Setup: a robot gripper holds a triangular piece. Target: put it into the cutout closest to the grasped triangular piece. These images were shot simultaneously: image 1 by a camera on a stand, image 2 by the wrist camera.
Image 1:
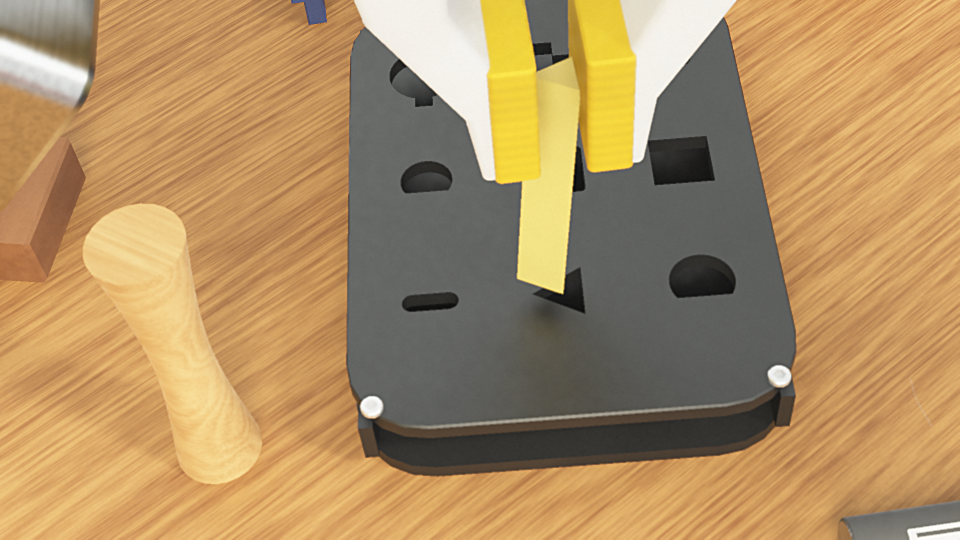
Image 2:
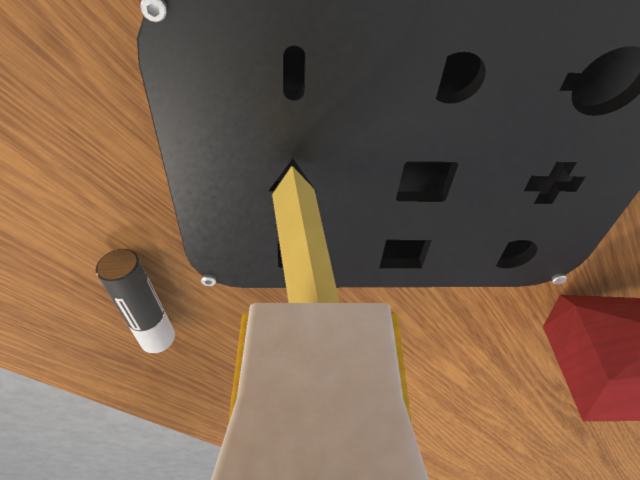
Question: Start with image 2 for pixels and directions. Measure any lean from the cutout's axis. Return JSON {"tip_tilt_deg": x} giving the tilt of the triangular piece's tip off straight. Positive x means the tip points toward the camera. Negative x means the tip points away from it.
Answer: {"tip_tilt_deg": 5}
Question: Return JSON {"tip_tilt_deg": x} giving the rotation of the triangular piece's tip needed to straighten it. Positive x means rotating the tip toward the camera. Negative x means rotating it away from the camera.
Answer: {"tip_tilt_deg": -5}
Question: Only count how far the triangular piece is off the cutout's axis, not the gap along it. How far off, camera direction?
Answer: 4.2 mm too close to the camera.
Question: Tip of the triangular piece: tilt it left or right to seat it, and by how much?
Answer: Right by 7°
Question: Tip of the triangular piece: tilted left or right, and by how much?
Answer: Left by 7°
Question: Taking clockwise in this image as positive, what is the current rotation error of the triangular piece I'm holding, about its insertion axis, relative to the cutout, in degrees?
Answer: -3°
